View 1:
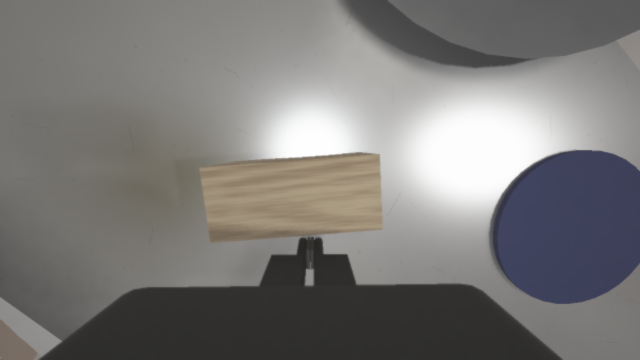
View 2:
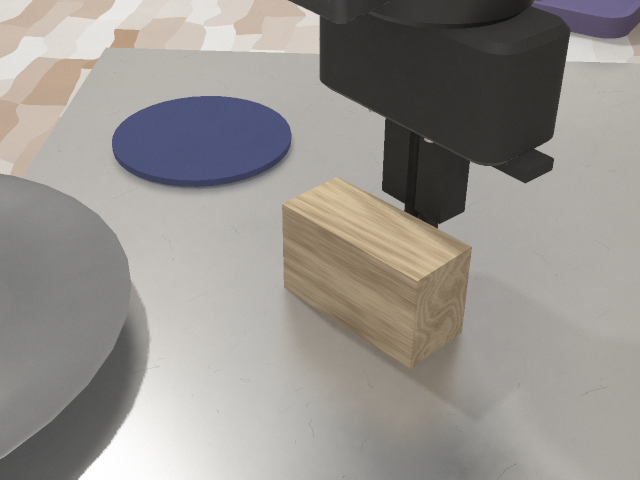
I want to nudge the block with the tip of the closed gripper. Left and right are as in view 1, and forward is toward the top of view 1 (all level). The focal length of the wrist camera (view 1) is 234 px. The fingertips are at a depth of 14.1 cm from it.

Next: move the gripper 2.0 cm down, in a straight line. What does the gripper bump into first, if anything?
The table

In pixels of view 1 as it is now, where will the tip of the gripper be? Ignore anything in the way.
(311, 232)

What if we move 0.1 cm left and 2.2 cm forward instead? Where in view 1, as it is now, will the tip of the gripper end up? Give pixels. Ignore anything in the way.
(309, 210)
